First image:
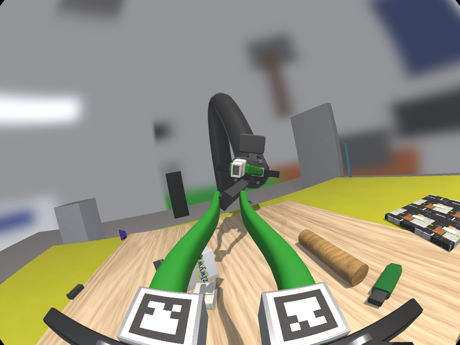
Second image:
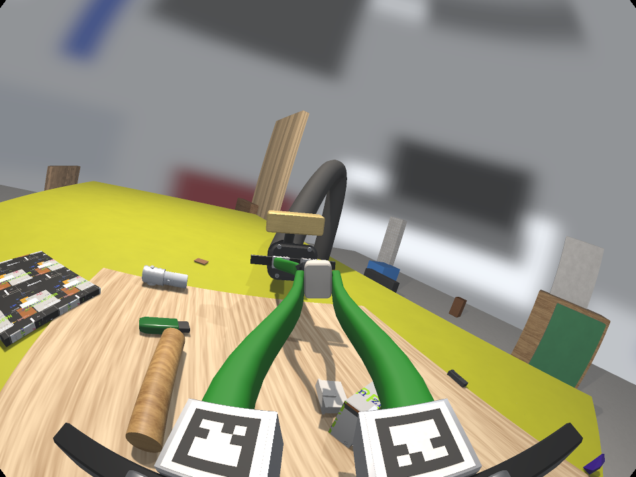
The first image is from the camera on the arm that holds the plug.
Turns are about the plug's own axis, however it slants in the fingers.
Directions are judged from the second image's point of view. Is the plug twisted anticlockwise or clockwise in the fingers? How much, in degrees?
30° anticlockwise
